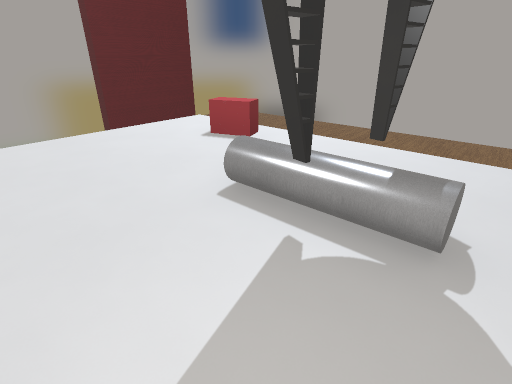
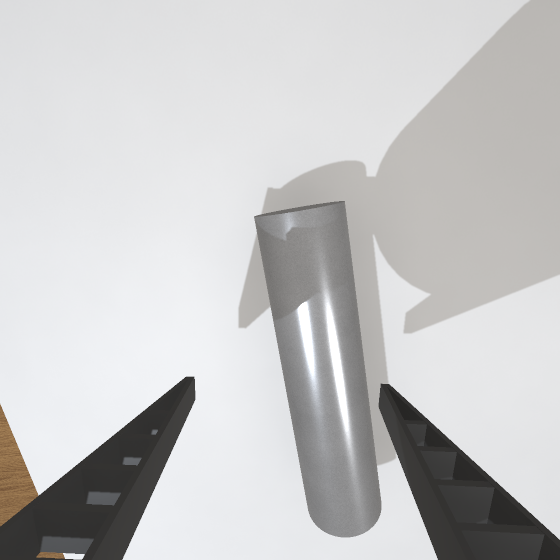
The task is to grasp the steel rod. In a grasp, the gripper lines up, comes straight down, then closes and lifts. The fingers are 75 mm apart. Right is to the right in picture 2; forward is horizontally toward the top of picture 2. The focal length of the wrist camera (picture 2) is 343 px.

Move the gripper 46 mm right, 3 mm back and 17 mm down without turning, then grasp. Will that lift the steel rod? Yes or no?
No
